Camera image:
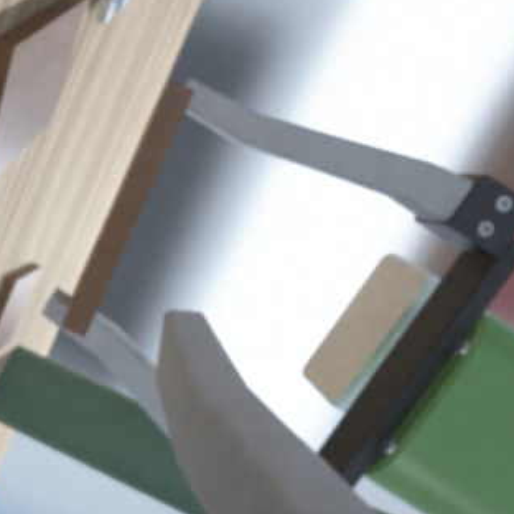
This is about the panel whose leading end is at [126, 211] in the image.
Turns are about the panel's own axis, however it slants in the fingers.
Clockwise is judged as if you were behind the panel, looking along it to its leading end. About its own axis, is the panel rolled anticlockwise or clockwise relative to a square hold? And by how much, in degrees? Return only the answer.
8.9 degrees clockwise

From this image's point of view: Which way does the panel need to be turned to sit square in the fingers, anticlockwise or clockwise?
Clockwise

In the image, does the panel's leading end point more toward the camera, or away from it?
Toward
